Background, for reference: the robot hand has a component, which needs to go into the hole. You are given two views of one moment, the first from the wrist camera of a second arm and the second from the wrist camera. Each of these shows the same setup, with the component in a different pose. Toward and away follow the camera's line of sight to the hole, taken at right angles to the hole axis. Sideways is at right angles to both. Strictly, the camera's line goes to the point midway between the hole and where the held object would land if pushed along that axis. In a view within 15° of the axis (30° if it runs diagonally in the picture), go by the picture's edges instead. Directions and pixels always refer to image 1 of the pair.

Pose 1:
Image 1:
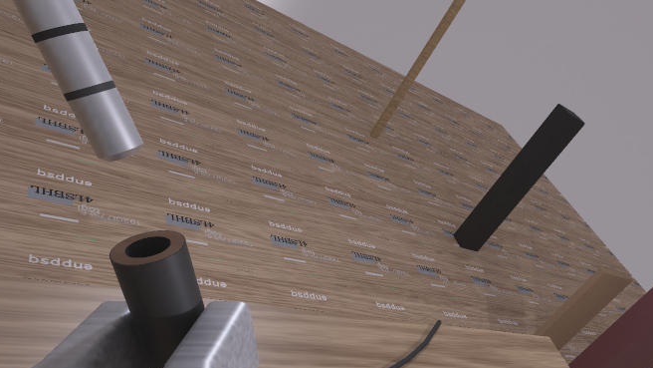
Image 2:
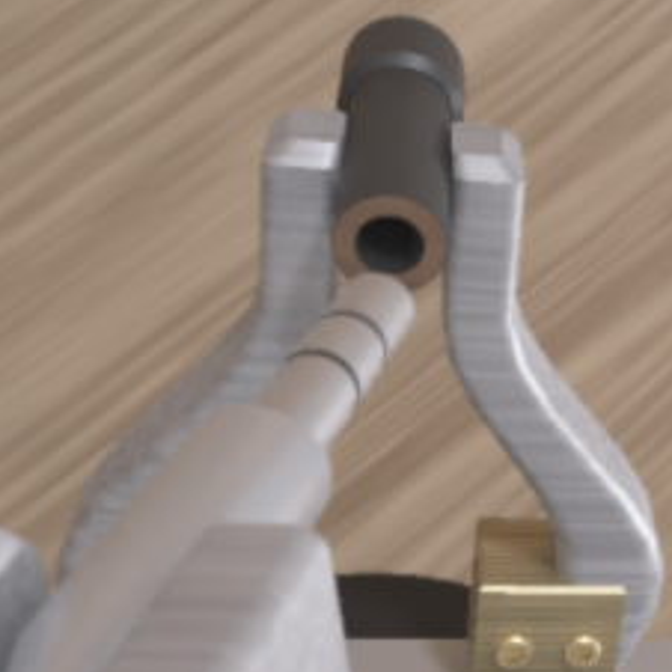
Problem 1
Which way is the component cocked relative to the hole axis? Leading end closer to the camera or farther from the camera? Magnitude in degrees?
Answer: closer, 11.5 deg

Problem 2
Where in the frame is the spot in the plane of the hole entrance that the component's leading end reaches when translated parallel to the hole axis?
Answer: [151, 240]

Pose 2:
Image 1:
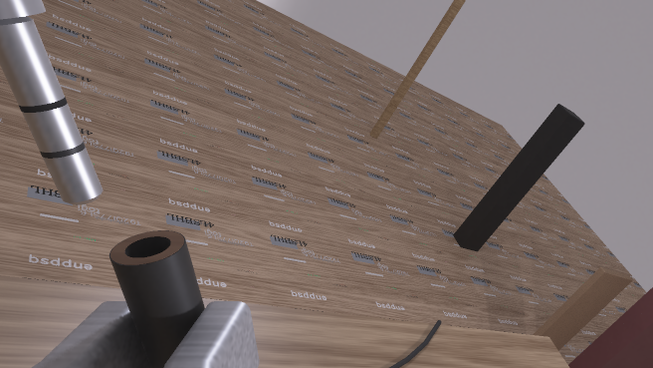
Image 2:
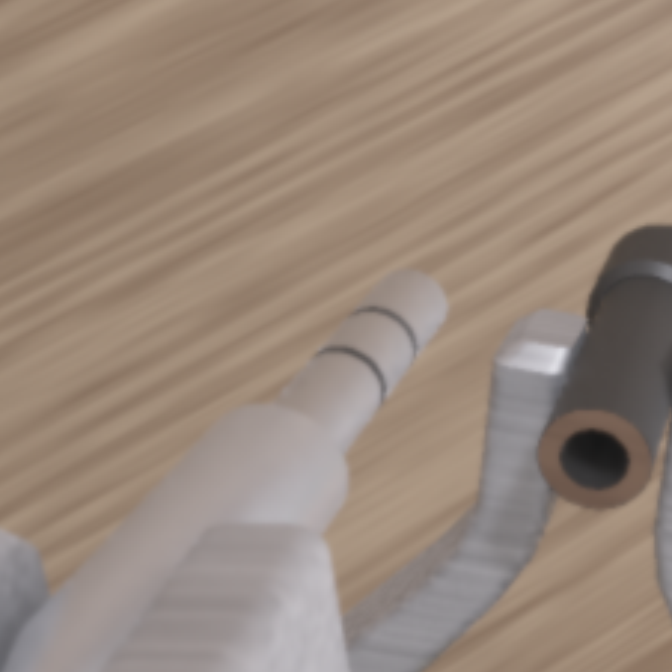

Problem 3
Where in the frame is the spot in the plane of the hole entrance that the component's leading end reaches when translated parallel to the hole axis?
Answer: [88, 207]

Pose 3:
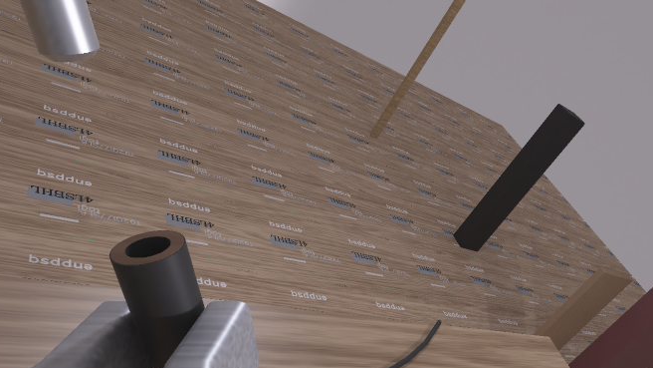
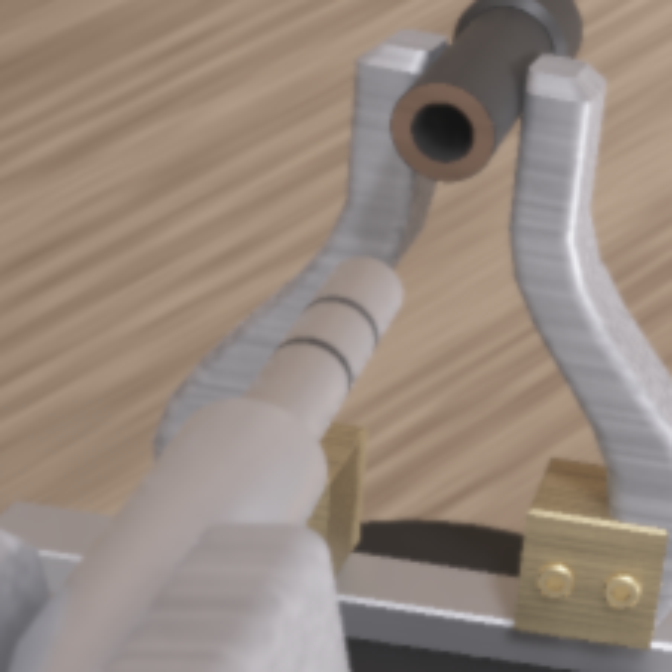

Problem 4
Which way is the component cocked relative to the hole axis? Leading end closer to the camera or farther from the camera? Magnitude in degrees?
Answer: farther, 1.5 deg

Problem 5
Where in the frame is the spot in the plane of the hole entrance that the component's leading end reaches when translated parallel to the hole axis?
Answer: [142, 262]

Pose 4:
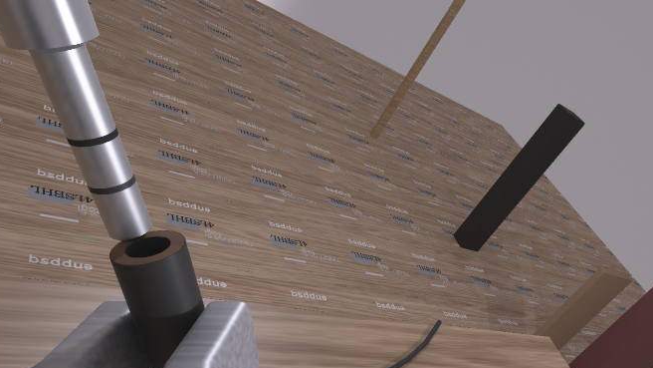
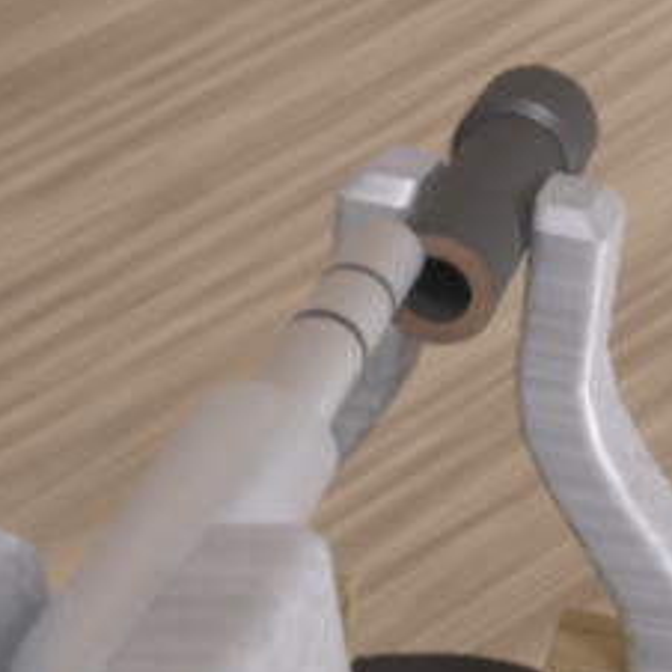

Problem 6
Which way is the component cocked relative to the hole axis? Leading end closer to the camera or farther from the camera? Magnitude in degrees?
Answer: farther, 3.3 deg

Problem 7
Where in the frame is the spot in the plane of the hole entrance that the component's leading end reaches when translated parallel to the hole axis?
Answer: [133, 235]
